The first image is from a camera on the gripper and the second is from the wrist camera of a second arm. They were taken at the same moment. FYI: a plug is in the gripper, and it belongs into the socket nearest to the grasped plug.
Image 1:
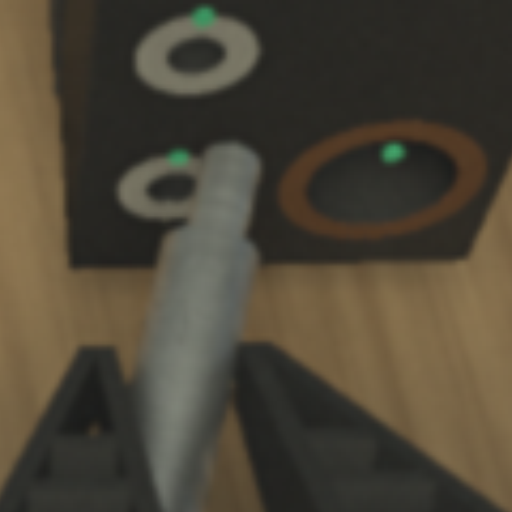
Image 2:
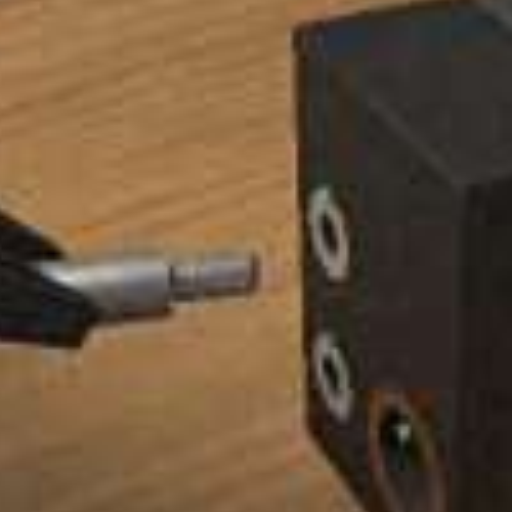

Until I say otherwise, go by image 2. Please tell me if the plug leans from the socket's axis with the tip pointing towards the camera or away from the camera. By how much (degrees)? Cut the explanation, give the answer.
Towards, 13.5 degrees

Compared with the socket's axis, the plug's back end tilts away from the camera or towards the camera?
Away

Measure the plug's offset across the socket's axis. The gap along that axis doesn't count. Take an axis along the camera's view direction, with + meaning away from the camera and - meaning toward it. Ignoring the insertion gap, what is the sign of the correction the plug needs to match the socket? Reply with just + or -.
+

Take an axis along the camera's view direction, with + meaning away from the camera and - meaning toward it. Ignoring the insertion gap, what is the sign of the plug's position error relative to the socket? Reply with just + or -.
-

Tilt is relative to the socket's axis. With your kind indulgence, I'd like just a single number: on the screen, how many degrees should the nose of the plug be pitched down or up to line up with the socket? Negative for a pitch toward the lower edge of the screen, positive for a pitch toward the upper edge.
+7.6°

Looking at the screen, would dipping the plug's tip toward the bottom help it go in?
No
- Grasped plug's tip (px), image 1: [232, 155]
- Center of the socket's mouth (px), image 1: [196, 55]
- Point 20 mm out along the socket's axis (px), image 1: [213, 233]
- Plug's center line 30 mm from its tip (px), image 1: [168, 437]
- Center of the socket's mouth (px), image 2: [328, 234]
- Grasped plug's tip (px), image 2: [257, 271]
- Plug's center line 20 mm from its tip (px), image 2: [96, 291]
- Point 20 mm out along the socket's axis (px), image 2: [180, 272]
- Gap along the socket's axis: 11 mm
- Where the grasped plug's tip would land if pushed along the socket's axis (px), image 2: [337, 250]
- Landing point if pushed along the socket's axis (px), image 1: [222, 61]
